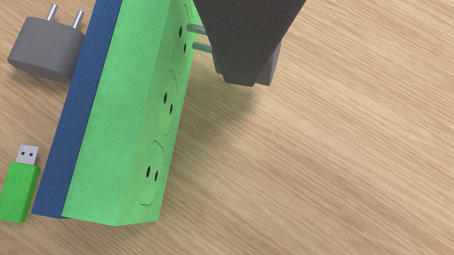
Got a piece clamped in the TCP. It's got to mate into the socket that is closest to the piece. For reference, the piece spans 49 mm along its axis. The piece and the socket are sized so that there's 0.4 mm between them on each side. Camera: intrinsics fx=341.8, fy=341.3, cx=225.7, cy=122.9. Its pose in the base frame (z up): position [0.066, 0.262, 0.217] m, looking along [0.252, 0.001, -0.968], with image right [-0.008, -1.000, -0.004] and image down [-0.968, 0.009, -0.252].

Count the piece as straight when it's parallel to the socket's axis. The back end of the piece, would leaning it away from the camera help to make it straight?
Yes
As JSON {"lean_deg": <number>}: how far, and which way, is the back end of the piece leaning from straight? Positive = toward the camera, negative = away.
{"lean_deg": 7}
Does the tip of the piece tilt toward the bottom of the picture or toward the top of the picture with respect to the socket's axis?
Up
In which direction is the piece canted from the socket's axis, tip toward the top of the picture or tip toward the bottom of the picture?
Up
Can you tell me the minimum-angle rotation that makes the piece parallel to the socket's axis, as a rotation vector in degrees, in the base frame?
[4, -1, 7]
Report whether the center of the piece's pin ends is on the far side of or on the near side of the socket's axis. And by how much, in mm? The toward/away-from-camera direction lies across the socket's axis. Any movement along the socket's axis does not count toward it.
Unclear from this view: somewhere between 10.0 mm to the near side and 2.0 mm to the far side. I'd look again from closer, or from another side.
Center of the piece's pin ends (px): [190, 36]
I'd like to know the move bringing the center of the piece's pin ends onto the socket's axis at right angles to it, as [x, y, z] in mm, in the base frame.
[-0.9, 0.2, -4.7]
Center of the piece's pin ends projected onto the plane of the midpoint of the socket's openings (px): [182, 34]
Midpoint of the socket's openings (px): [182, 40]
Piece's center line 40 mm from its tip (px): [260, 53]
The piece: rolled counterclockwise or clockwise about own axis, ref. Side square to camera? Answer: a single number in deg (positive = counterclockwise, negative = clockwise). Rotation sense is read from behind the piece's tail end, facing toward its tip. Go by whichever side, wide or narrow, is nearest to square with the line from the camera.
-28
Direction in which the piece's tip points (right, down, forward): [-0.95, -0.26, 0.14]
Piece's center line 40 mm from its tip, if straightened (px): [262, 47]
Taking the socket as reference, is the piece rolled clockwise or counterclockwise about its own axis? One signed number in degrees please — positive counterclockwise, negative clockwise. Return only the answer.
-1
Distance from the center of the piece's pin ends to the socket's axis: 4.8 mm
